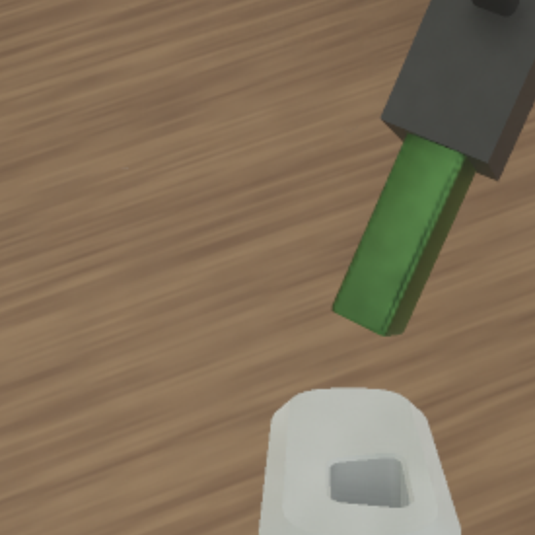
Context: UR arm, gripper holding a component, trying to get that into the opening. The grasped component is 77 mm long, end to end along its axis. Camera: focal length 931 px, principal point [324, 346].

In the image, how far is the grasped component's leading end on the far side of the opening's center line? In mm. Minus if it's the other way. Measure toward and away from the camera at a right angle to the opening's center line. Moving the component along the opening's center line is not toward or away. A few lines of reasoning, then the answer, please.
Leading end at [366, 323], opening at [367, 478]
Gap along the axis ≈ 12.1 mm
Pushed straight in, it lands at [364, 457]
Its miss has a component of 21.4 px farther from the camera
Scale that way ≈ 5.01 px/mm
Offset = 21.4 / 5.01 = 4.3 mm
Answer: 4.3

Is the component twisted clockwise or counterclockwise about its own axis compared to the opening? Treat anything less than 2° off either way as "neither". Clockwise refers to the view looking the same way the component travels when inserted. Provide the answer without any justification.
clockwise

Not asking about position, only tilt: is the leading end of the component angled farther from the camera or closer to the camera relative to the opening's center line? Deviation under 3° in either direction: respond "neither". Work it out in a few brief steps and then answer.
If it were straight, the component would be seen about 74° from end-on
It's seen about 84° from end-on
Its back end leans 84 - 74 = 10° farther from the camera, so its leading end points closer to the camera
Answer: closer
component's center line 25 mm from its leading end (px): [493, 35]
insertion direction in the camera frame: [0.00, 0.95, 0.30]
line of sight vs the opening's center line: 64°
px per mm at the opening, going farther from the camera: 5.3
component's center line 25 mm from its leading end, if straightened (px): [371, 2]
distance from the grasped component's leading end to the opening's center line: 4.3 mm
